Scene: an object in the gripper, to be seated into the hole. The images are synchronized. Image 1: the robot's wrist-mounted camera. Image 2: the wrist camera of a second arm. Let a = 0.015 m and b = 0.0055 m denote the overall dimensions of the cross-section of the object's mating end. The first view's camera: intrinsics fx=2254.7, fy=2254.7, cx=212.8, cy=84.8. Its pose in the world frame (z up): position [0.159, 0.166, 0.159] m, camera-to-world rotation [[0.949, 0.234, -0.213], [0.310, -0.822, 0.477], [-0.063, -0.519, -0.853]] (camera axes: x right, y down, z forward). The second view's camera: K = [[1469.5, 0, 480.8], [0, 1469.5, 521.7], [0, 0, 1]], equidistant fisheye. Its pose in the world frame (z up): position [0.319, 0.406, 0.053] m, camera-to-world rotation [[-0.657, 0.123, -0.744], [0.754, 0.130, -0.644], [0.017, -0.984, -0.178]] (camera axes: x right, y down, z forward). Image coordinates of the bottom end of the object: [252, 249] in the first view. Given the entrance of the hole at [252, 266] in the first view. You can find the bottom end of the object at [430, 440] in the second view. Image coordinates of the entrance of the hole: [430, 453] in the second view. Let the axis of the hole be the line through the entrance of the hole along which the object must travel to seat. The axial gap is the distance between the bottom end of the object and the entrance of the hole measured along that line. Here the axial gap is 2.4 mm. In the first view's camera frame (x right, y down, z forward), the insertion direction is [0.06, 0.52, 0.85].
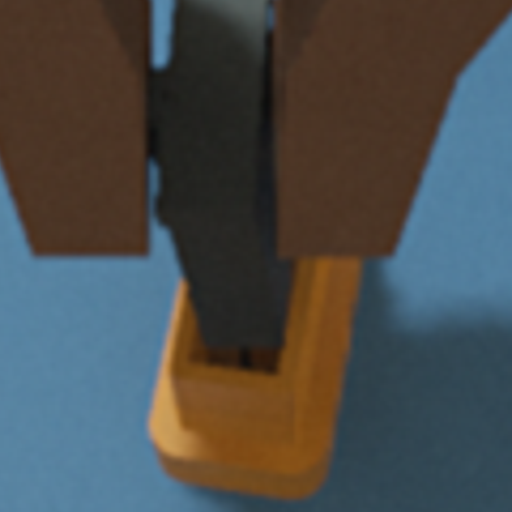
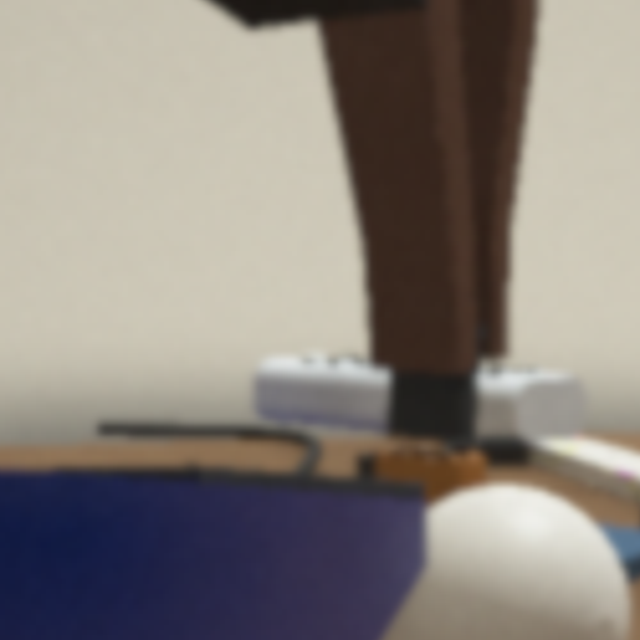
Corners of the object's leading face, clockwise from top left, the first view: [219, 154], [297, 154], [286, 349], [204, 349]
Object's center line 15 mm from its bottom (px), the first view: [224, 138]
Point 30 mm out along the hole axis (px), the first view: [228, 33]
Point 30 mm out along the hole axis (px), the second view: [432, 282]
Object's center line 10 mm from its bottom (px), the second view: [434, 383]
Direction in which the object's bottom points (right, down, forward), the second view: [-0.06, 0.99, 0.12]
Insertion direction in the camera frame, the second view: [-0.02, 0.98, 0.18]
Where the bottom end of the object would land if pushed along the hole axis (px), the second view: [430, 453]
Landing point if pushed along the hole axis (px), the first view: [253, 265]
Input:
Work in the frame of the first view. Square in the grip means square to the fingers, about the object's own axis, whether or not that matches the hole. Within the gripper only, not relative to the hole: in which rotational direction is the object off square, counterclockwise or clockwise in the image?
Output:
Clockwise
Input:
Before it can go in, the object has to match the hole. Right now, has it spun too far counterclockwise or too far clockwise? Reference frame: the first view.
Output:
counterclockwise
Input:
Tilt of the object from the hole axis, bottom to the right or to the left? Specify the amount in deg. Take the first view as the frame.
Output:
Right, 4°
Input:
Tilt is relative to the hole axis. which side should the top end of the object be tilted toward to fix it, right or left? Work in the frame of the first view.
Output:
right
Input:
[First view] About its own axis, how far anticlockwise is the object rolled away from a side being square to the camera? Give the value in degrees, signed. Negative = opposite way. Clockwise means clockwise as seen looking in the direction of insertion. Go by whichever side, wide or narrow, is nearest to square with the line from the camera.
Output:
-16
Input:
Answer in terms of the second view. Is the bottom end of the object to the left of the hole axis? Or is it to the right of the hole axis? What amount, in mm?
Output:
0 mm
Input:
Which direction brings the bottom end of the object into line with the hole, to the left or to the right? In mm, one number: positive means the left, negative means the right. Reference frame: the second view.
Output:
0
